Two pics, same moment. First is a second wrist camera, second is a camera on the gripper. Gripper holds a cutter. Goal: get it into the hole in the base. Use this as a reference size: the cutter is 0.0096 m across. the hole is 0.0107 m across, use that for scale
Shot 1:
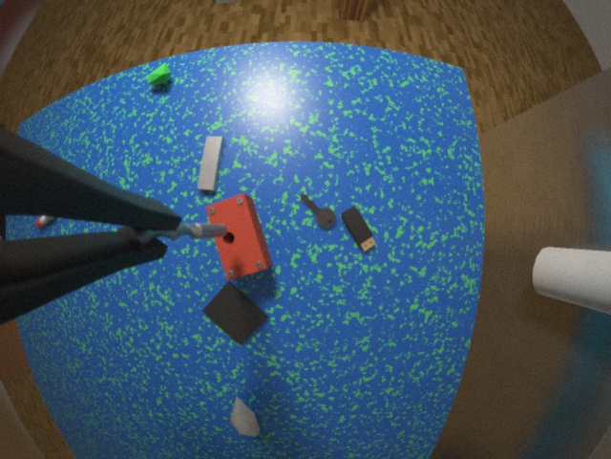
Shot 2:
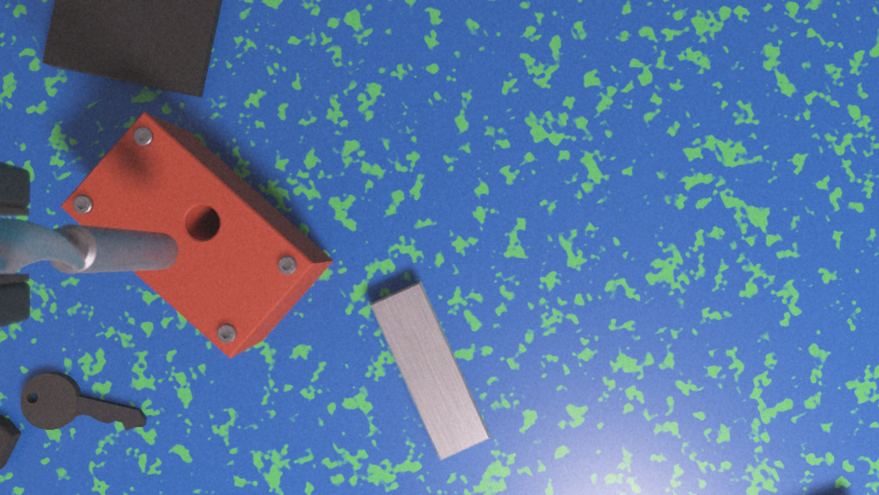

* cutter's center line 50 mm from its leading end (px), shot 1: (191, 231)
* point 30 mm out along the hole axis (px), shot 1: (216, 239)

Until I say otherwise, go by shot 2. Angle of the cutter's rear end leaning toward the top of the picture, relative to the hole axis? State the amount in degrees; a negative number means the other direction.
+1

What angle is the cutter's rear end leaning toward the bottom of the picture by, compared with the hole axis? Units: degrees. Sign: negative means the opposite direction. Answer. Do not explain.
-1
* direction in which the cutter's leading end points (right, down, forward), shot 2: [-0.02, 0.02, 1.00]
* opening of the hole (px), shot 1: (228, 238)
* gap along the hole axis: 29.3 mm
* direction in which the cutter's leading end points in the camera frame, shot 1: [0.03, -0.01, 1.00]

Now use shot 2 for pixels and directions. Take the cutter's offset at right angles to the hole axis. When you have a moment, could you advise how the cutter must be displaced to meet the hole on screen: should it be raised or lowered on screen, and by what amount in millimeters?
Raised, 8.4 mm

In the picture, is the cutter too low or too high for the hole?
It's too low in the picture.
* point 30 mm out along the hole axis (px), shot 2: (160, 218)
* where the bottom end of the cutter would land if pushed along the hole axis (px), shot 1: (233, 230)
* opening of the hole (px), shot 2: (201, 222)

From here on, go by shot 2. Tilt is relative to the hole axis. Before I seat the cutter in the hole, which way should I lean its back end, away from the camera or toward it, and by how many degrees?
Away from the camera, by 2 degrees.

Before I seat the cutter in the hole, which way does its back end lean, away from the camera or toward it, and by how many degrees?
Toward the camera, by 2 degrees.
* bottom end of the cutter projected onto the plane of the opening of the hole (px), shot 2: (201, 250)
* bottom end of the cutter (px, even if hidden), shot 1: (222, 230)
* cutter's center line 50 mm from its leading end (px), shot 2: (58, 248)
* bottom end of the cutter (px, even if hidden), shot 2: (161, 251)

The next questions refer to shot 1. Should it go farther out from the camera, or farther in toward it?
Farther out from the camera, 4.9 mm.

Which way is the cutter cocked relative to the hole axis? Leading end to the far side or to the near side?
near side

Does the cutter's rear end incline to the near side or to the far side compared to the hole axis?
far side
